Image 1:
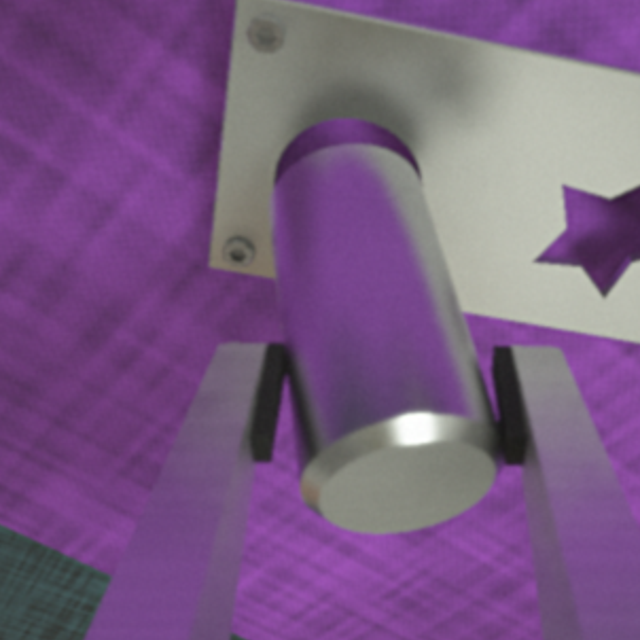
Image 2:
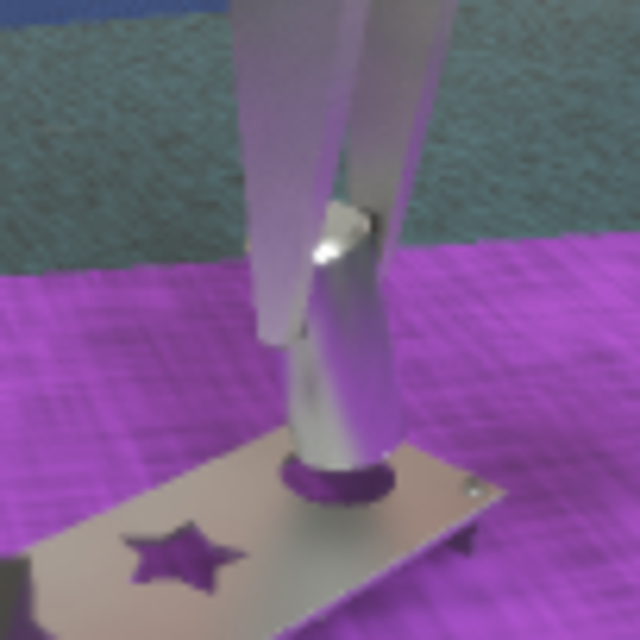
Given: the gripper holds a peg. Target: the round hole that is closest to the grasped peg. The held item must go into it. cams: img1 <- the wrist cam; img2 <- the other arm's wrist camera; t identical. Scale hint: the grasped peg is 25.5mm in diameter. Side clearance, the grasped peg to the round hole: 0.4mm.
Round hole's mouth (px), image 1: x=347, y=187
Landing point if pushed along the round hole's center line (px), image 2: x=348, y=478
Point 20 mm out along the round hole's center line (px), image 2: x=345, y=395
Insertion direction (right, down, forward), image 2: [-0.04, 0.92, 0.38]
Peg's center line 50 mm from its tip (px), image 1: x=402, y=465
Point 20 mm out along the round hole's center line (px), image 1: x=341, y=249
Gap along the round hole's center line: 0.91 cm
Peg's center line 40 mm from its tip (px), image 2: x=318, y=283

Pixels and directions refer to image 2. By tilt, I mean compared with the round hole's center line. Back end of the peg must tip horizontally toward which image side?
Right
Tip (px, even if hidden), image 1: x=344, y=199
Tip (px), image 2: x=352, y=442
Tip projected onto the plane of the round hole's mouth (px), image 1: x=347, y=173
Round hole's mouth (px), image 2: x=337, y=474

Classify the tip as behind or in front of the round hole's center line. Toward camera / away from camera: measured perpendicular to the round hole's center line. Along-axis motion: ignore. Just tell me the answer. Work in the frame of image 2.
In front

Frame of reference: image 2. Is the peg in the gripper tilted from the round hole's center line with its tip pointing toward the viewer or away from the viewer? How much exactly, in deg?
Away, 4.9°

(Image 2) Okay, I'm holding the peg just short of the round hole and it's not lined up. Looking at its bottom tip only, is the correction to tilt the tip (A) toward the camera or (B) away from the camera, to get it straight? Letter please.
A
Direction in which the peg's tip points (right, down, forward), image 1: [-0.17, -0.71, 0.69]
